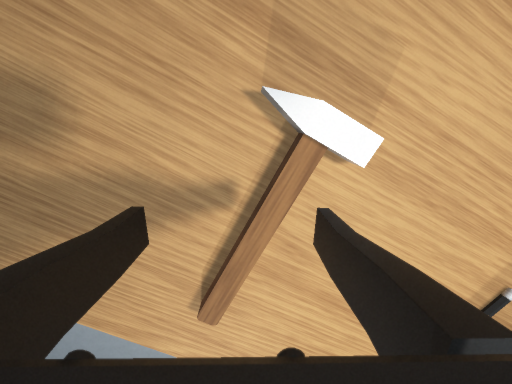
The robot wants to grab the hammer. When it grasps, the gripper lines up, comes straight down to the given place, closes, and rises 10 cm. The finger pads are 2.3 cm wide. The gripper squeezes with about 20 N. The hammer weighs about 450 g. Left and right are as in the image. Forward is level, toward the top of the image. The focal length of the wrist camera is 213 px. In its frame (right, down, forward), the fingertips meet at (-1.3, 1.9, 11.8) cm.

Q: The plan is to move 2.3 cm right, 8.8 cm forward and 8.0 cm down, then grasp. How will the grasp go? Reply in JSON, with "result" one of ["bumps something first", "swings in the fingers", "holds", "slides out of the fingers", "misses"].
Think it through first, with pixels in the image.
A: Open fingertips: (206, 78) and (323, 81)
Their height above the table: 0.3 cm
Way in: clear.
The fingers overlap it by 2.2 cm from their tips.
They meet a corner or a slope.
That's too steep for friction to hold.
Answer: {"result": "slides out of the fingers"}

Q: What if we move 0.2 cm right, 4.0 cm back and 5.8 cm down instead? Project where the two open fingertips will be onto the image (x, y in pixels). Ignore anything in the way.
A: (187, 237) and (294, 238)

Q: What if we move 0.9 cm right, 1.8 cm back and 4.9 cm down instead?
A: (190, 218) and (307, 219)
